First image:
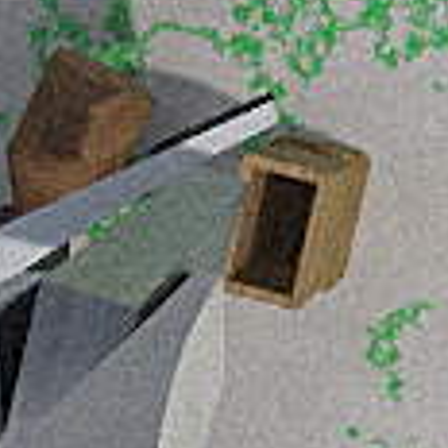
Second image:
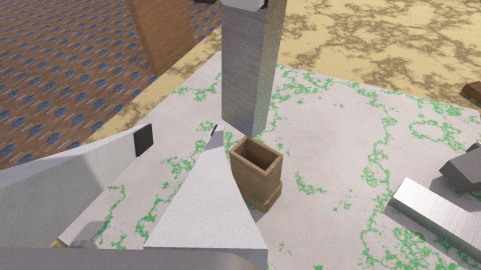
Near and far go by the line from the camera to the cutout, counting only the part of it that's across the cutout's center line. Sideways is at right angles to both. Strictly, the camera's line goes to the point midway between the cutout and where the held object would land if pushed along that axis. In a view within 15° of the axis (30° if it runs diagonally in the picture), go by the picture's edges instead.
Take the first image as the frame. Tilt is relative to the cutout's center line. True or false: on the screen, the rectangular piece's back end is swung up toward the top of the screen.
False
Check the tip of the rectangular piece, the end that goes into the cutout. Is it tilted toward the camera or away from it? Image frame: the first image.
Away from it
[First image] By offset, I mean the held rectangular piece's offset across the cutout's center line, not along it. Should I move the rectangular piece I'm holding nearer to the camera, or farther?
I should move it nearer.
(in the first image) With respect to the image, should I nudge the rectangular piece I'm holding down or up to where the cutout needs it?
down
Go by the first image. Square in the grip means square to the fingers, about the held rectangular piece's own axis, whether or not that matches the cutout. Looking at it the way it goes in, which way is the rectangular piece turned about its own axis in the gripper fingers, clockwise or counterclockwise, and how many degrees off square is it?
17° clockwise
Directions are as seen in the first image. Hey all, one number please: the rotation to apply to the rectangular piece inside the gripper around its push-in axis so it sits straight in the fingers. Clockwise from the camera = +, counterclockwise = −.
-17°
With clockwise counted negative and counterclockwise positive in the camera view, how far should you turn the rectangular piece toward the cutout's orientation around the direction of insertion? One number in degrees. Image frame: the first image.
+4°
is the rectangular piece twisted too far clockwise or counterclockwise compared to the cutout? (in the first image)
clockwise
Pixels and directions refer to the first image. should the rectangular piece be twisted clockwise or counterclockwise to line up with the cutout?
counterclockwise
